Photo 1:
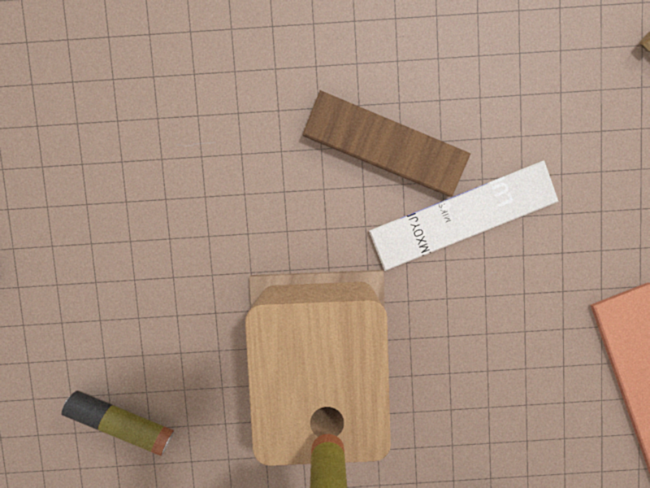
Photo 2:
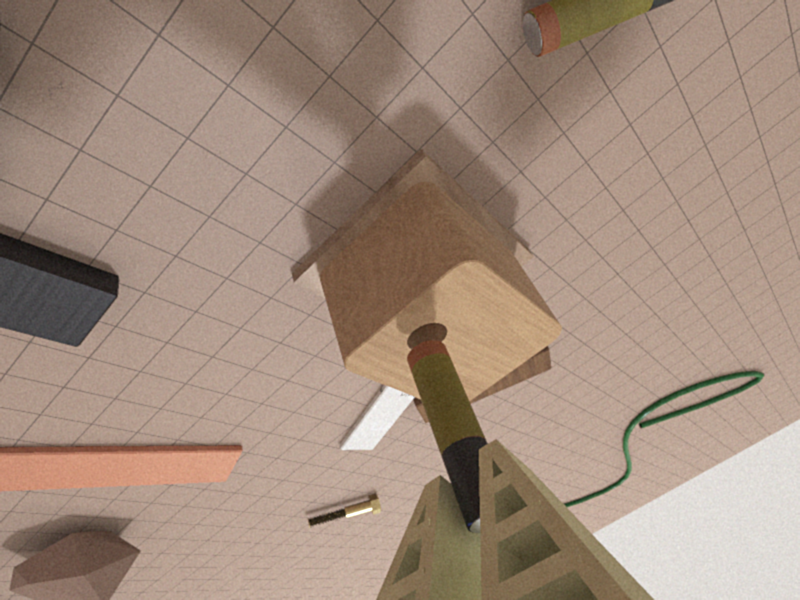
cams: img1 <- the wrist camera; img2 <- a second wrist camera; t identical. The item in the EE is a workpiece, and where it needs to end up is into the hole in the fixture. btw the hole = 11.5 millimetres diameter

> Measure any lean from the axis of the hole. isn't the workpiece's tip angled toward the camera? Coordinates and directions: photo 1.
yes
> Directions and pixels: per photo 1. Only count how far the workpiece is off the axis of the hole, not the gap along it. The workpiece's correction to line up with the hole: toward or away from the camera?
Toward
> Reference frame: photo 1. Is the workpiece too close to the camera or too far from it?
Too far
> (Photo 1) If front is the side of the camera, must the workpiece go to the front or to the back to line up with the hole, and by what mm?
To the front, 4.5 mm.
